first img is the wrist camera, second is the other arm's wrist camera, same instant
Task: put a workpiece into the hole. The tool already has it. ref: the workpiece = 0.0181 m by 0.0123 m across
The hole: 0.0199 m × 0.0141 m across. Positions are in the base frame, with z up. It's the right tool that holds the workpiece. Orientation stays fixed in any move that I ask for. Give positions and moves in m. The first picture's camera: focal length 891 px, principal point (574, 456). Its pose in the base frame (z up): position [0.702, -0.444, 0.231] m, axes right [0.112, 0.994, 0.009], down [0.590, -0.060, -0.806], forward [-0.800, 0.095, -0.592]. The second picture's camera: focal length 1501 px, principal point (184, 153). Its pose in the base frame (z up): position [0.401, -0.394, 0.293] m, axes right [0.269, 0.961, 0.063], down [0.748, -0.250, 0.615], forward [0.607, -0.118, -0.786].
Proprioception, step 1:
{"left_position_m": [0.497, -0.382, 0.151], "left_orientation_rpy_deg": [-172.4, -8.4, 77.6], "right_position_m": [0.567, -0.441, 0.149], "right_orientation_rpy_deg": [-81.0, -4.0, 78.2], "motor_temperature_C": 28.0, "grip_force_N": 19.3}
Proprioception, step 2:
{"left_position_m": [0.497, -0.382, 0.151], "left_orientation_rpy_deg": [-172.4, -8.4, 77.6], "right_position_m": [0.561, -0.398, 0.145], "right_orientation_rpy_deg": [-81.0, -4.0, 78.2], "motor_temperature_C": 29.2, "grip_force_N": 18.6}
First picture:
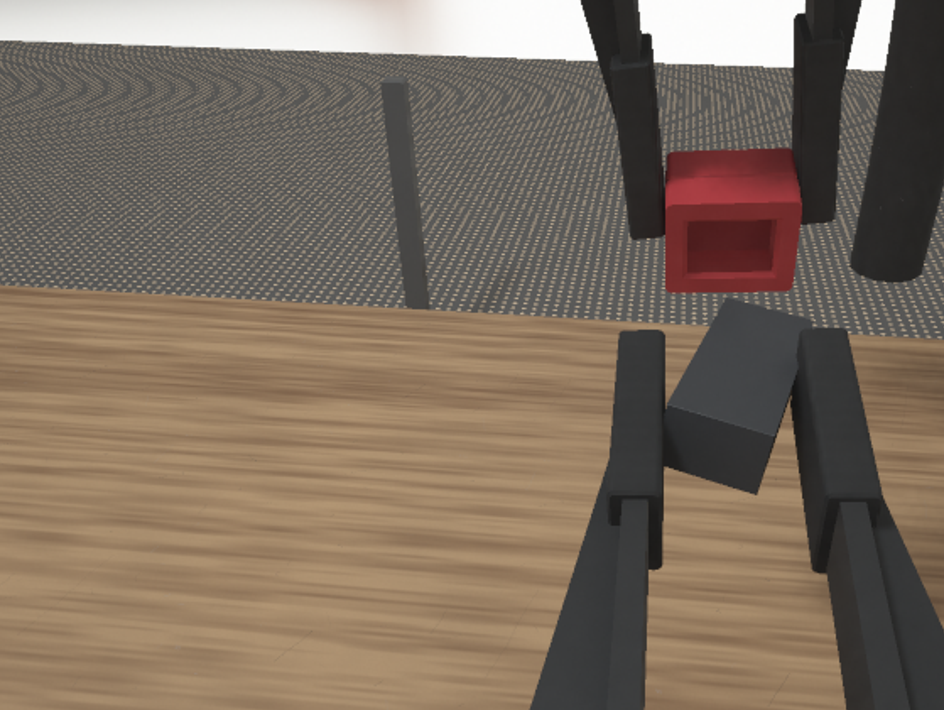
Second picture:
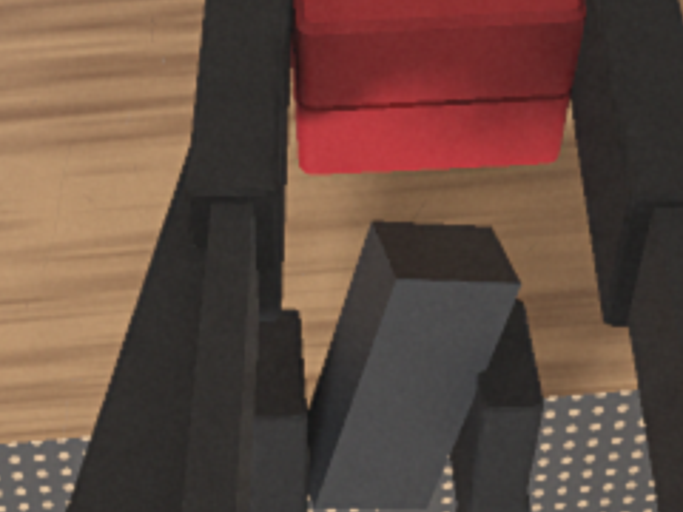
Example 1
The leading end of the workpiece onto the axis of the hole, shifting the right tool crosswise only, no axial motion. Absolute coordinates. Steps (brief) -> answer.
Now at [0.561, -0.398, 0.145]
Move by [-0.001, -0.005, -0.001]
x: 0.561 - 0.001 = 0.560
y: -0.398 - 0.005 = -0.403
z: 0.145 - 0.001 = 0.144
=> [0.560, -0.403, 0.144]
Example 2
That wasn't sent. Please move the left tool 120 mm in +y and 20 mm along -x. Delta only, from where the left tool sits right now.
[-0.020, 0.120, 0.000]
